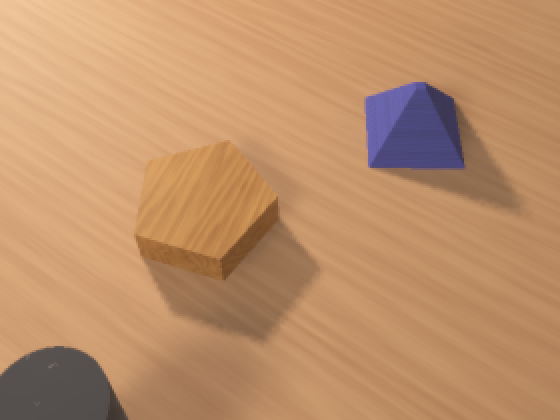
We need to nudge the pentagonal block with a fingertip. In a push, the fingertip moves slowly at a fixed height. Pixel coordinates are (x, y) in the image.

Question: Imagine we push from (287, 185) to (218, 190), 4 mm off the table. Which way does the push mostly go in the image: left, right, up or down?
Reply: left

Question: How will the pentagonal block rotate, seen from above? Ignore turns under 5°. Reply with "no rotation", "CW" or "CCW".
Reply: CCW
